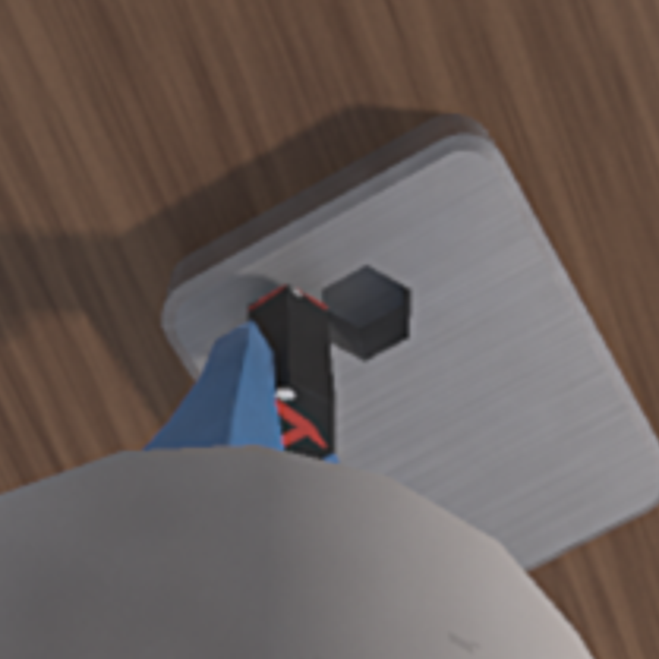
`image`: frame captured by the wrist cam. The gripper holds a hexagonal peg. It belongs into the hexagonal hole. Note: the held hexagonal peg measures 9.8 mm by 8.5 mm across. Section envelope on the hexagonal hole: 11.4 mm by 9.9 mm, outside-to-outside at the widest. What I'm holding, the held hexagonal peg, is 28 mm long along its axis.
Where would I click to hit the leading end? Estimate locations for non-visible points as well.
(287, 325)
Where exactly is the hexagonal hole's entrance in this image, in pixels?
(365, 313)
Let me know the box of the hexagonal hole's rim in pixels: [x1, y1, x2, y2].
[320, 267, 411, 359]
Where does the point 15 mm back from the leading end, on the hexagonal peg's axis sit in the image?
(288, 377)
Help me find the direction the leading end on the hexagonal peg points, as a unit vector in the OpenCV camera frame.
[0.00, -0.31, 0.95]
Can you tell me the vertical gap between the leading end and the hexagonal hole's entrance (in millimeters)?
2 mm
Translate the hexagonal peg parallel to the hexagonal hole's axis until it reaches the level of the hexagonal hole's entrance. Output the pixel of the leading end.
(287, 318)
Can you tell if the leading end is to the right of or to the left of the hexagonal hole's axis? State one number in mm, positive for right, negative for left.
-9
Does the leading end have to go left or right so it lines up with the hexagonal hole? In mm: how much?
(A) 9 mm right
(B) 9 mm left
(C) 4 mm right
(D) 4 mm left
A
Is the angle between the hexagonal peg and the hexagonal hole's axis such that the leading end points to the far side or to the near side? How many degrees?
0°
